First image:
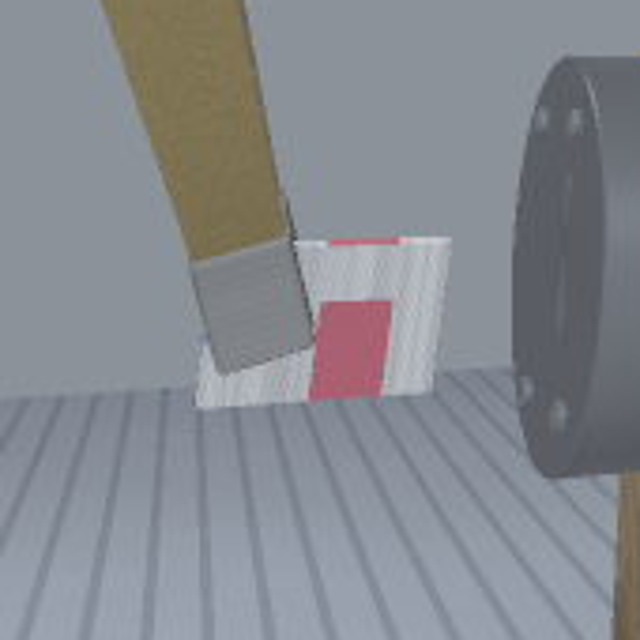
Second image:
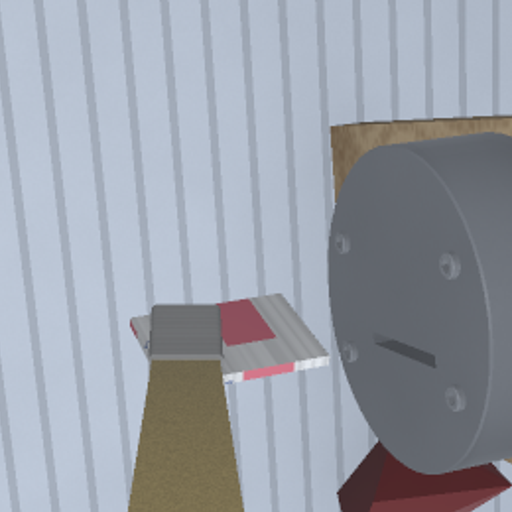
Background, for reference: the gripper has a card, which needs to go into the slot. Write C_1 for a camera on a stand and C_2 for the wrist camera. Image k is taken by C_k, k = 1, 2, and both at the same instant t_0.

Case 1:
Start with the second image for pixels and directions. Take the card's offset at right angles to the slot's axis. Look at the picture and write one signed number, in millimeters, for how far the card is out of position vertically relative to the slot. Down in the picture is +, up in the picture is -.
-7.6 mm

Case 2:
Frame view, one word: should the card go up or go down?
down

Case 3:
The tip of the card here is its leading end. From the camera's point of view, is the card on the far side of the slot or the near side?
The far side

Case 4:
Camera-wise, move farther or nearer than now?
Nearer

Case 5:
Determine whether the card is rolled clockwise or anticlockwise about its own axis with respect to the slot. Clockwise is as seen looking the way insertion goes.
clockwise

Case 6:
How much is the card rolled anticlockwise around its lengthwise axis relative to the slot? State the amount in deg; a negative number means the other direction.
-21

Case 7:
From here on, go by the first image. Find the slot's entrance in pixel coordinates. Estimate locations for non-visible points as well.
(563, 254)

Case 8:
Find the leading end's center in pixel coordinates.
(441, 314)

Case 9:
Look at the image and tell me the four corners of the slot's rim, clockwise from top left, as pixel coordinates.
(566, 172), (570, 172), (560, 338), (557, 336)

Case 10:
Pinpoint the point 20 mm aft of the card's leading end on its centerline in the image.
(296, 321)

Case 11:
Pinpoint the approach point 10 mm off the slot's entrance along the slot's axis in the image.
(496, 256)

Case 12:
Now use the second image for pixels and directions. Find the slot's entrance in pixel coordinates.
(402, 349)

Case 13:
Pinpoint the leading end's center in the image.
(304, 327)

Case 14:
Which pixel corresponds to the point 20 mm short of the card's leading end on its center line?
(207, 344)

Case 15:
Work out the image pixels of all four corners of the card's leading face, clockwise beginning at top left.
(281, 292), (330, 355), (329, 364), (280, 301)

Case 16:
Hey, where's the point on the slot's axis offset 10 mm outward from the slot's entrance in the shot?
(355, 358)

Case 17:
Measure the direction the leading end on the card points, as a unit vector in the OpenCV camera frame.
[0.95, -0.17, 0.25]

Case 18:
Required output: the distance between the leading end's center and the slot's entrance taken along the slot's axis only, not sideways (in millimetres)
16.4

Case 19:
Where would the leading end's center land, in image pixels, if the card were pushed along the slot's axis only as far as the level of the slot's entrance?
(380, 313)

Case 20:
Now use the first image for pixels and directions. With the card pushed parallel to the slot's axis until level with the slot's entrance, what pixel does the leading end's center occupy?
(552, 308)

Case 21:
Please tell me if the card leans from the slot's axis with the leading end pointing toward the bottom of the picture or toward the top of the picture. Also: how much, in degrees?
0 deg
